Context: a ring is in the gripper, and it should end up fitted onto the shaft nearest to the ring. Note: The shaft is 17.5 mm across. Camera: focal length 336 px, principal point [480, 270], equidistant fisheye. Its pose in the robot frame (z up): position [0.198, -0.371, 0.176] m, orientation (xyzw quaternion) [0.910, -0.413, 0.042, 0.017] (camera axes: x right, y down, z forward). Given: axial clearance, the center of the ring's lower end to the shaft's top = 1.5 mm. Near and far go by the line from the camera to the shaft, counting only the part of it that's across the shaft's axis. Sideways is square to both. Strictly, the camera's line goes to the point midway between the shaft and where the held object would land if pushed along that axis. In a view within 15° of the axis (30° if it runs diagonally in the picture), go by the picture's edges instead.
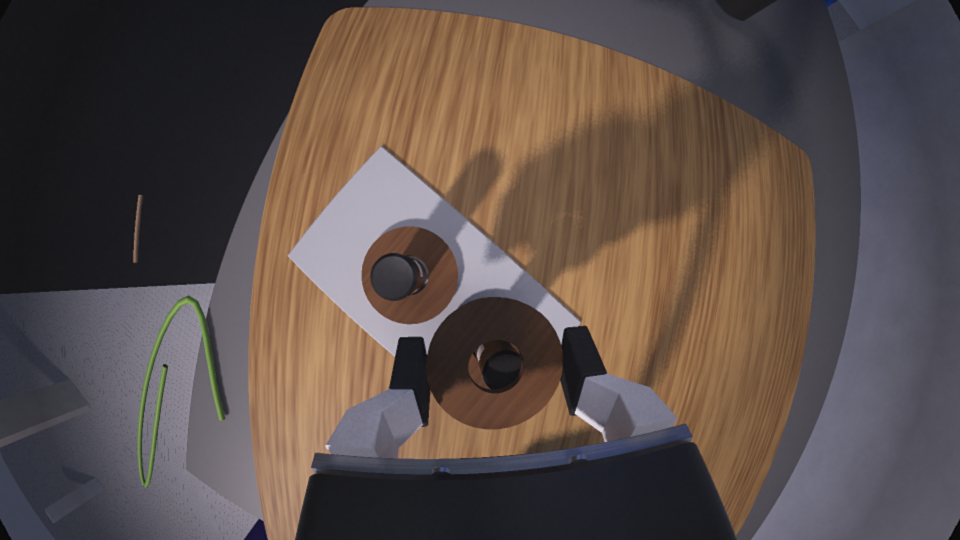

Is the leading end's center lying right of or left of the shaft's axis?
left
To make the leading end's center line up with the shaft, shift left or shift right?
right
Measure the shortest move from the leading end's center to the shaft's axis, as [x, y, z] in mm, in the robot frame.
[-0.2, -6.2, 0.0]
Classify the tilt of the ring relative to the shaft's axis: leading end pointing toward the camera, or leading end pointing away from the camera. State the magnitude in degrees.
0°
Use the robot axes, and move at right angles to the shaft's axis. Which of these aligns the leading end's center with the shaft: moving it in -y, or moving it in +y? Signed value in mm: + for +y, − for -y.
-6.2
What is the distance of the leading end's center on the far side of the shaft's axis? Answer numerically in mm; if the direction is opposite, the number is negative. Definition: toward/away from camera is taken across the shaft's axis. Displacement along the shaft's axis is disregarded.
-5.9
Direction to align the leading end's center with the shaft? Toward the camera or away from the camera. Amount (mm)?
away, 5.9 mm
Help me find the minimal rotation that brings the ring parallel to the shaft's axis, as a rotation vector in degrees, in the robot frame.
[-1, 0, 0]
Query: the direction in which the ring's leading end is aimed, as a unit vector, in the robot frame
[-0.01, 0.01, -1.00]
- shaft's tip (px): [506, 373]
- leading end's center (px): [494, 364]
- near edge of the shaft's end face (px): [497, 356]
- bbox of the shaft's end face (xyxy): [486, 354, 525, 391]
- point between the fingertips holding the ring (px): [494, 355]
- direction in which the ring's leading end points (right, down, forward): [-0.10, 0.00, 0.99]
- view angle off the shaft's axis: 20°
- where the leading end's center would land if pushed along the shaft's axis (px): [494, 362]
